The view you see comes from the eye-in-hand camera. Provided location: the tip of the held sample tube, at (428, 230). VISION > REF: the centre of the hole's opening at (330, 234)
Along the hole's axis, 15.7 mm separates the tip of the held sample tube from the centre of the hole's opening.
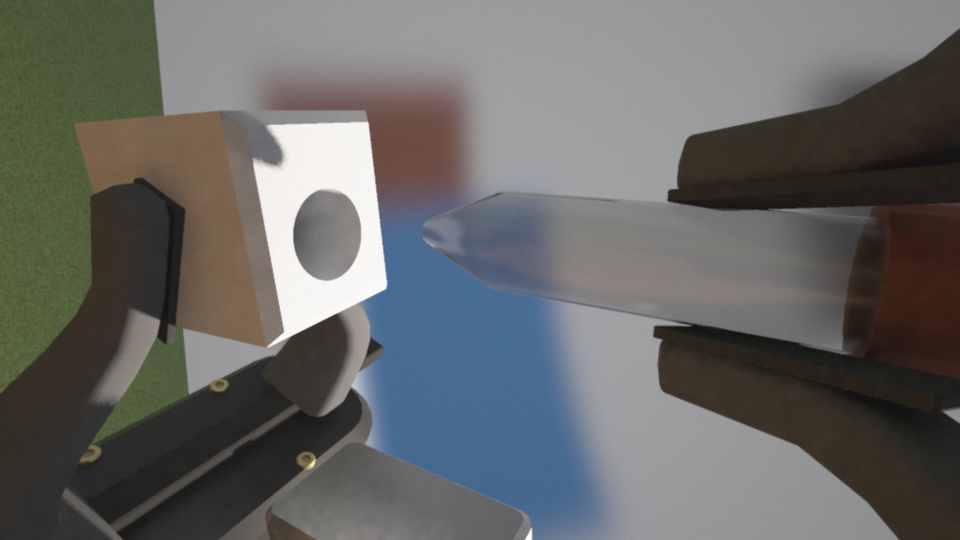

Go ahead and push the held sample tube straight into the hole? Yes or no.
No. Tilt the held sample tube's rear end 3° toward the top of the picture and 2° to the far side, pivoting on its tip. Shift the held sample tube 2 mm toward the bottom of the picture and 6 mm to the near side. Then guide it straight in.

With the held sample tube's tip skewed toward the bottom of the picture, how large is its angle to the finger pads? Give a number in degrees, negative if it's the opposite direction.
-3

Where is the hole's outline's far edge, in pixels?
(361, 236)

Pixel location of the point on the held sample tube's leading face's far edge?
(435, 231)

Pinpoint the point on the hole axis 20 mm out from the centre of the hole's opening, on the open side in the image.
(429, 242)

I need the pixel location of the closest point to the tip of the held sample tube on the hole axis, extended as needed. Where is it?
(406, 240)

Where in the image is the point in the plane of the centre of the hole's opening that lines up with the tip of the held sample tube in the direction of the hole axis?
(355, 226)
